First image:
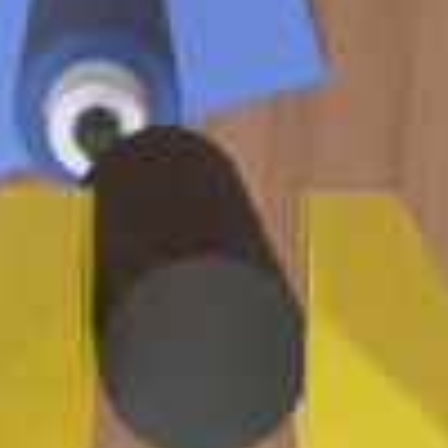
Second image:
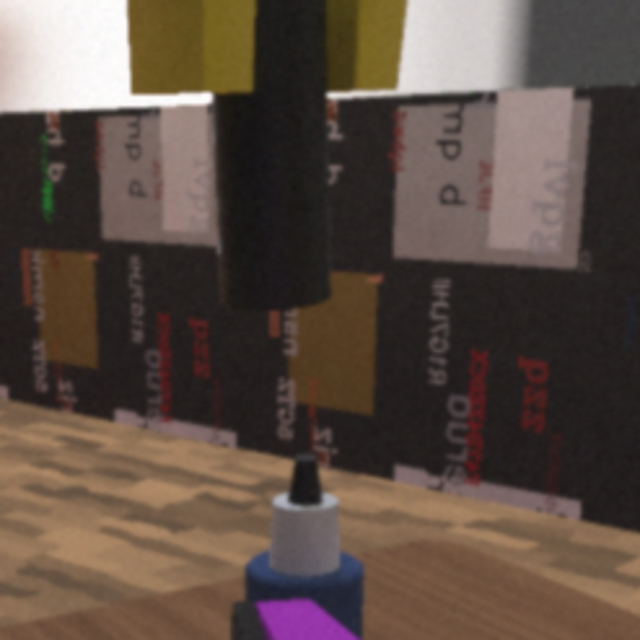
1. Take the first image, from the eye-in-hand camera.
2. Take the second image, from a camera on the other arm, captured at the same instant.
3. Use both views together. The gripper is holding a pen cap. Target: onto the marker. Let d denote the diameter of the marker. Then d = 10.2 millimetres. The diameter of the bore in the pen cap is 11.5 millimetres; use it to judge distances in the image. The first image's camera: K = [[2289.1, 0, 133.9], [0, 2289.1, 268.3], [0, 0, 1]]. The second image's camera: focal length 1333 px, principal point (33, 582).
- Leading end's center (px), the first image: (161, 208)
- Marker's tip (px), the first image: (97, 147)
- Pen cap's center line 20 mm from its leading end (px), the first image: (180, 275)
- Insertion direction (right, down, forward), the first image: [-0.01, -0.28, 0.96]
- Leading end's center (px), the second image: (275, 300)
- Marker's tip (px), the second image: (305, 457)
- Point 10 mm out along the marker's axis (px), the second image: (306, 387)
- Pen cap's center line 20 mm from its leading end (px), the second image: (270, 144)
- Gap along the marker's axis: 22.6 mm
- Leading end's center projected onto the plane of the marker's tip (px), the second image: (274, 463)
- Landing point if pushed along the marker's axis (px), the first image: (155, 146)
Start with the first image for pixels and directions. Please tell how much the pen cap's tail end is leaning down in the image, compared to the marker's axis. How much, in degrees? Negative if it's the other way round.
0
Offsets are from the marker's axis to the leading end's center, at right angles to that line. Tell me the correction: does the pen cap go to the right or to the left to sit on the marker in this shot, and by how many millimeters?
To the left, 5.4 millimeters
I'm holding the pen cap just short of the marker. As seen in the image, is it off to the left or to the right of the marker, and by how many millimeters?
To the right, 5.4 mm
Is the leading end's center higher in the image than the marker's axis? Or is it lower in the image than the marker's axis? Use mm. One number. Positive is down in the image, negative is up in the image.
0.0
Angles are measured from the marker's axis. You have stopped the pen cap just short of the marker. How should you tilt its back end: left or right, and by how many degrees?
Left, 3°
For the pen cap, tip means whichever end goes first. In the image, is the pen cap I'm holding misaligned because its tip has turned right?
No
